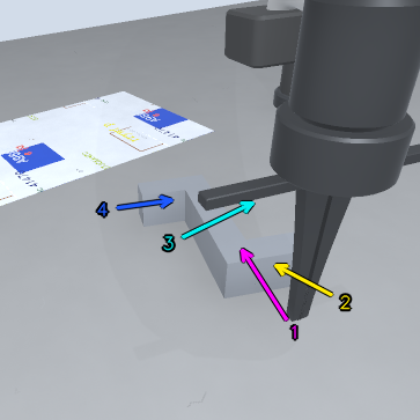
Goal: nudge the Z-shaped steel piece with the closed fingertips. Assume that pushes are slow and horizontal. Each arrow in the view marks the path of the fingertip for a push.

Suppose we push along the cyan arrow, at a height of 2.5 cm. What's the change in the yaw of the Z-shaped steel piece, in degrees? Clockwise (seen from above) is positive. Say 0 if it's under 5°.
-36
